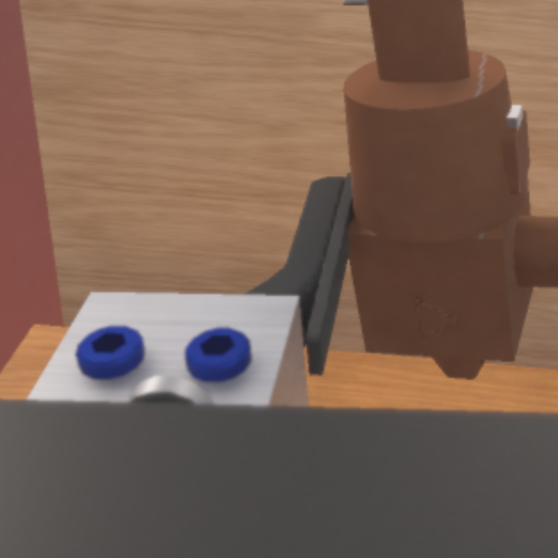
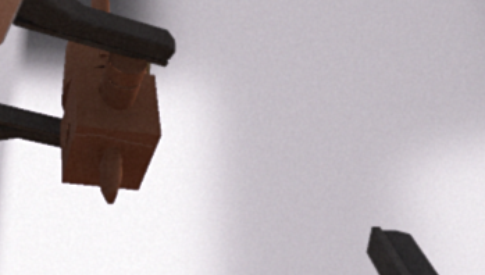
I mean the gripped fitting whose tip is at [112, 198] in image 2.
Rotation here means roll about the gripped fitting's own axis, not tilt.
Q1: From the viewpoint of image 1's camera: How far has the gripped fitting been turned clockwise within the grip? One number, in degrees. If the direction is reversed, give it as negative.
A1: 11

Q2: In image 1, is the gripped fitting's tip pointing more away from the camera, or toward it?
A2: away

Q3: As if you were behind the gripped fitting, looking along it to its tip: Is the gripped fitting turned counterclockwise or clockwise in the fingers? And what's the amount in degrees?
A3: clockwise, 11 degrees
